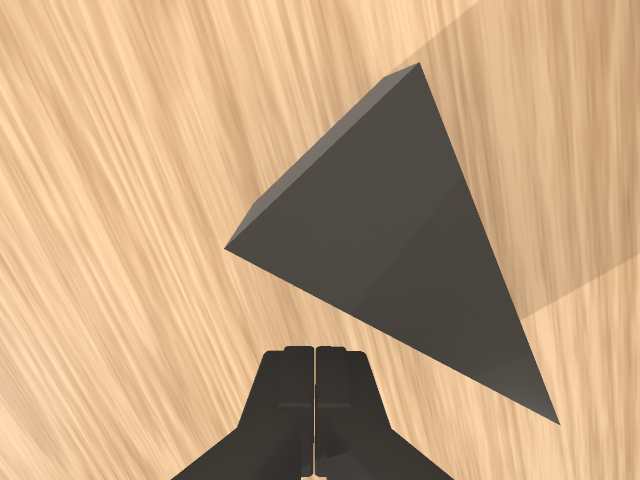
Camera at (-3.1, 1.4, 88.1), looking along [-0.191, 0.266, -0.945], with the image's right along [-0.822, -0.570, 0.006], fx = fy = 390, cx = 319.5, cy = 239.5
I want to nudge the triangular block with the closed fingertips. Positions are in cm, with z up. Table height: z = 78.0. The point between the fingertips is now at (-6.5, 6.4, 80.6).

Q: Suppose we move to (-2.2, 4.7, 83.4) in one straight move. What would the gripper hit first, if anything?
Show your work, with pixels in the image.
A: Path of the gripper's tip: (314, 377) to (117, 279)
Height above the table: 2.6 cm to 5.4 cm
Nothing is in the way.
Answer: Nothing

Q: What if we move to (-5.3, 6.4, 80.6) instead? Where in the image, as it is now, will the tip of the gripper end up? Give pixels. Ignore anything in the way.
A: (272, 353)
